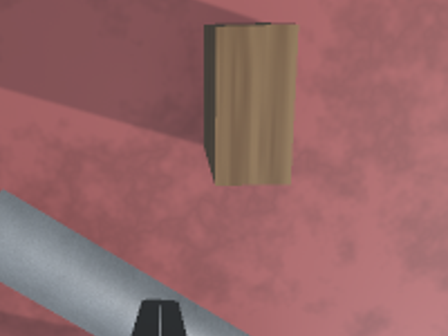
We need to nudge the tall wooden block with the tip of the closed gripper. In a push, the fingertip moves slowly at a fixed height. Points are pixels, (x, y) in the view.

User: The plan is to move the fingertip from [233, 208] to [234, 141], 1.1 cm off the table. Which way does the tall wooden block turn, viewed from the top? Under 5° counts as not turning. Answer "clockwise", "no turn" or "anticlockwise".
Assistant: no turn
